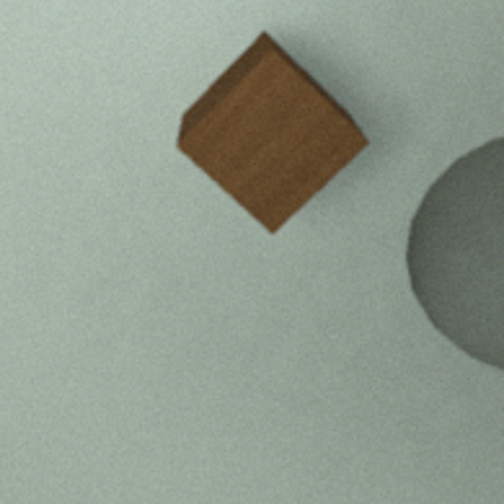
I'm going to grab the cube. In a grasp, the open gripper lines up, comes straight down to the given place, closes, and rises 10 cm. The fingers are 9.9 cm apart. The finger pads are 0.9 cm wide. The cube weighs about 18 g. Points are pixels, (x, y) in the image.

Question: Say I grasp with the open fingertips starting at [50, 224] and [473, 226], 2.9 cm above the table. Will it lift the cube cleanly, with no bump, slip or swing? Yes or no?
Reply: No
